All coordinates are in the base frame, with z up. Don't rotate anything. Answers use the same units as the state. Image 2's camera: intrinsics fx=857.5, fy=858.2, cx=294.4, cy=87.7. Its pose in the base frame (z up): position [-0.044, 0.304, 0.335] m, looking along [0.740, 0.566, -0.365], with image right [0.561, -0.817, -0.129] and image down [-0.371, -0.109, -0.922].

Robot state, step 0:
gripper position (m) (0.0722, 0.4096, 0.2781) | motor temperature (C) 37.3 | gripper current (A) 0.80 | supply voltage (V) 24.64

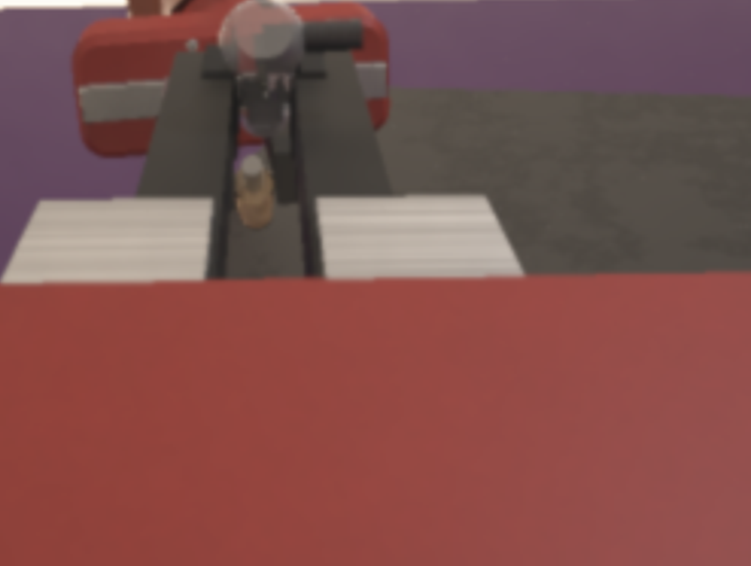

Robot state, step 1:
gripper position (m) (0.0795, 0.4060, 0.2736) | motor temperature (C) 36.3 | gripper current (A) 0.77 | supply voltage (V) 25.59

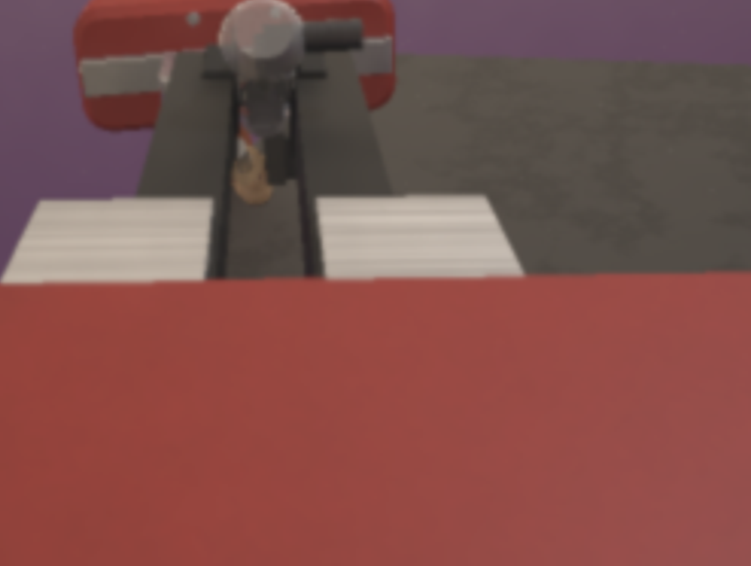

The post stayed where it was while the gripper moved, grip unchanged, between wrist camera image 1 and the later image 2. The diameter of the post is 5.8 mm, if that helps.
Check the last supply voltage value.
25.59 V
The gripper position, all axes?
(0.0795, 0.4060, 0.2736)
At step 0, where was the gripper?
(0.0722, 0.4096, 0.2781)
